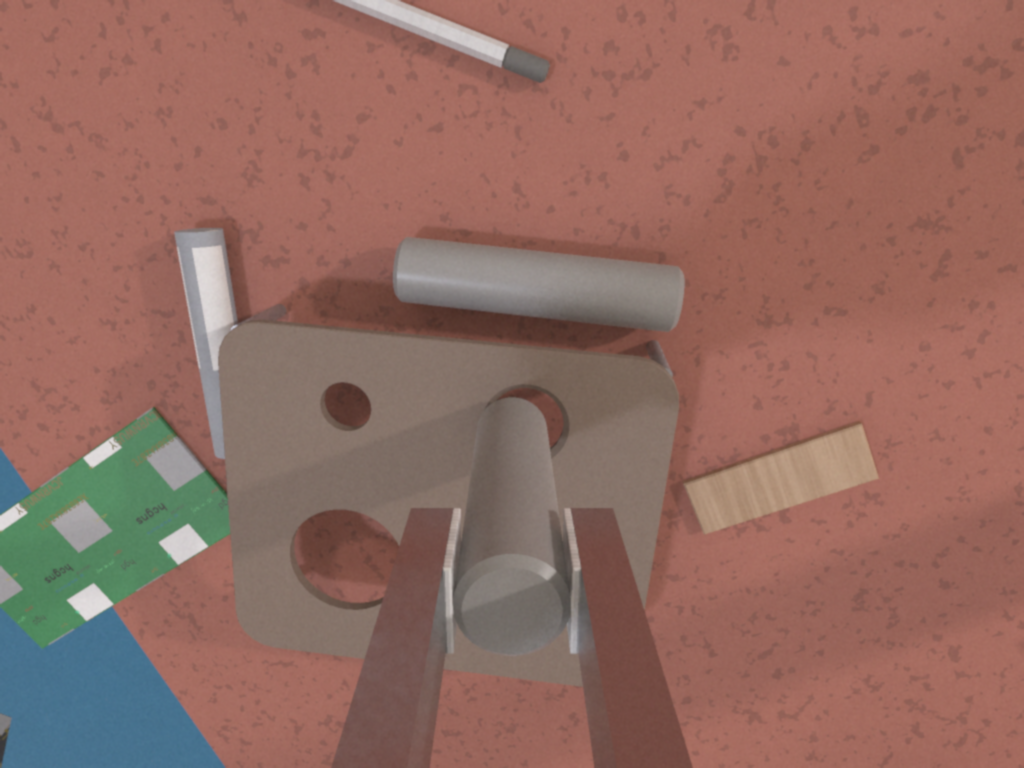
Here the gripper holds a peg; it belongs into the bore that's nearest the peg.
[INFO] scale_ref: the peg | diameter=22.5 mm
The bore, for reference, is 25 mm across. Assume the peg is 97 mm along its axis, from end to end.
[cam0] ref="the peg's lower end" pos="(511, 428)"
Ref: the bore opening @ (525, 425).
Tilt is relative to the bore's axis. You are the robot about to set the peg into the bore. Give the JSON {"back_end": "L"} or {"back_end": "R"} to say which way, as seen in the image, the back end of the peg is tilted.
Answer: {"back_end": "R"}

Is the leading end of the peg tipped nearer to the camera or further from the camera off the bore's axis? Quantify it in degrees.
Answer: Further, 3°

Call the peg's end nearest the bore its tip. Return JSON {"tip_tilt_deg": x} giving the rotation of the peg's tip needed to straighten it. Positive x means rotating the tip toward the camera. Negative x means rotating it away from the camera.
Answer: {"tip_tilt_deg": 3}

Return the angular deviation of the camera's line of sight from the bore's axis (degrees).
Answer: 23°

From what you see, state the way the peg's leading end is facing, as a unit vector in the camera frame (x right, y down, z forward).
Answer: [0.00, -0.29, 0.96]

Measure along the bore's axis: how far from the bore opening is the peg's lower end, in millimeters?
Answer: 3 mm

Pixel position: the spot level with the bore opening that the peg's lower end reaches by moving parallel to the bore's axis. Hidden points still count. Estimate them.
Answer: (512, 425)
